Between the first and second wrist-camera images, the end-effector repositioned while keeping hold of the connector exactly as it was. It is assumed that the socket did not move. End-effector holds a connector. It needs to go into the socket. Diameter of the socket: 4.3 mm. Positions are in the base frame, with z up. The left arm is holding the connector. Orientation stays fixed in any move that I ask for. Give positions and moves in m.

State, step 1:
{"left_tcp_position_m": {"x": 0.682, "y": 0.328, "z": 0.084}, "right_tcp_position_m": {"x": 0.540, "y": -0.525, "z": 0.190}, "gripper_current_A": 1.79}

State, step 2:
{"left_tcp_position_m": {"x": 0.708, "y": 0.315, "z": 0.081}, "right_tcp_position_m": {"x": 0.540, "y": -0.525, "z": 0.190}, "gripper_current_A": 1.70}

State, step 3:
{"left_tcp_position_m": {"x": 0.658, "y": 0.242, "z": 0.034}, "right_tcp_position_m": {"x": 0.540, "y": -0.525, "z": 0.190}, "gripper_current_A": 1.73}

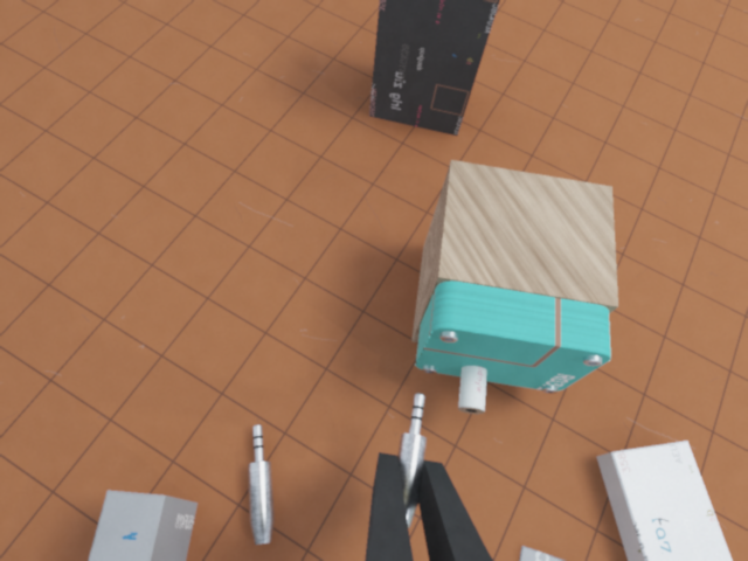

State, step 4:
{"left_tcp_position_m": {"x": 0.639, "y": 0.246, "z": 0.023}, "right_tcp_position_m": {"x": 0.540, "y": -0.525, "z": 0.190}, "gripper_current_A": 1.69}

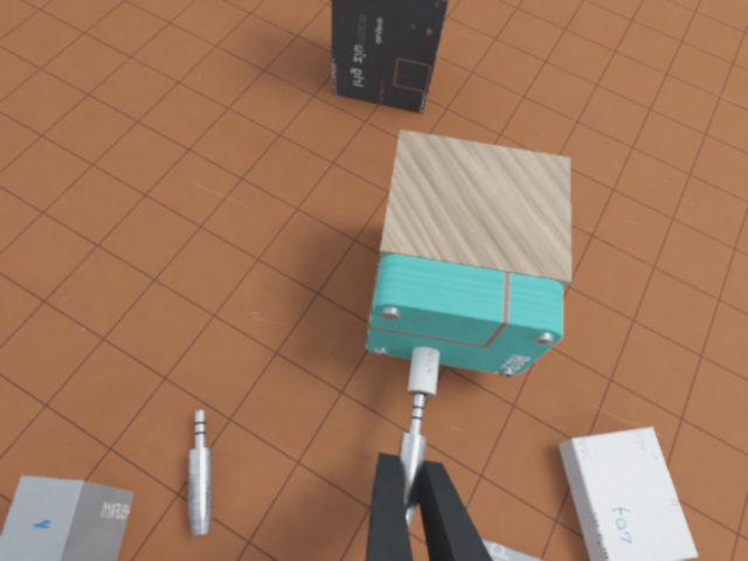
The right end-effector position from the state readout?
{"x": 0.540, "y": -0.525, "z": 0.190}
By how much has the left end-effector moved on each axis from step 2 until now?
{"x": -0.069, "y": -0.069, "z": -0.058}
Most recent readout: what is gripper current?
1.69 A
